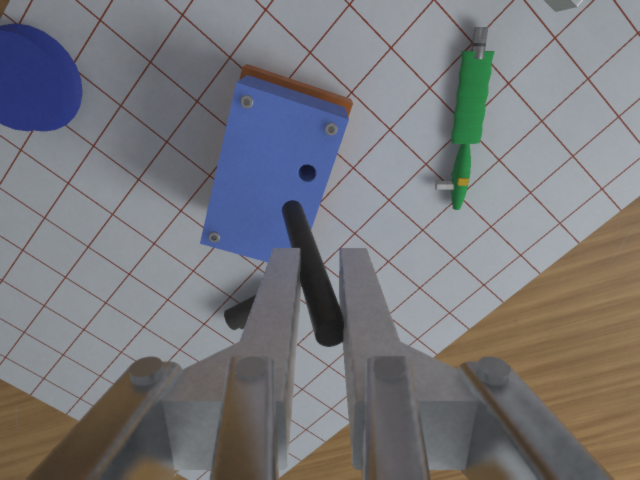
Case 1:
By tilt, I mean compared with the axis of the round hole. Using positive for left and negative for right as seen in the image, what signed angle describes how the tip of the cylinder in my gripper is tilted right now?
11°

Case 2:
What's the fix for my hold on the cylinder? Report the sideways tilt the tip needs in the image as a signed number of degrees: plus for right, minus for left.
11°

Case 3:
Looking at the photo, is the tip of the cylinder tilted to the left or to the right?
To the left.

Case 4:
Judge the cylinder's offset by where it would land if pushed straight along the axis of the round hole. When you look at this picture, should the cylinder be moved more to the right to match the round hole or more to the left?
right

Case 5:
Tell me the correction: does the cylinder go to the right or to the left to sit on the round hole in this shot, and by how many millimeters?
To the right, 3.7 millimeters
